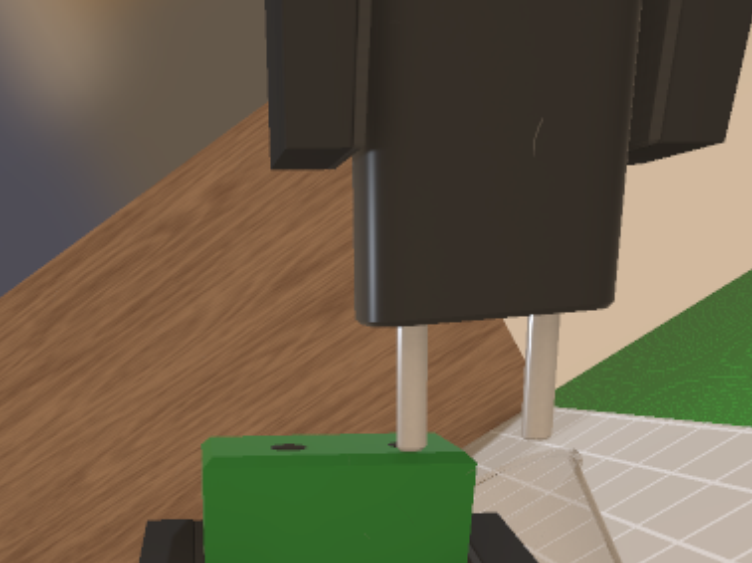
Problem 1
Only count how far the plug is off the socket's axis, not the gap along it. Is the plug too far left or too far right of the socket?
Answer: right
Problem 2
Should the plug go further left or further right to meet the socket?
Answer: left
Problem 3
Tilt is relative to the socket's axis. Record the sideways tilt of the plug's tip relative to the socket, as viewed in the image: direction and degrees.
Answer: Right, 4°
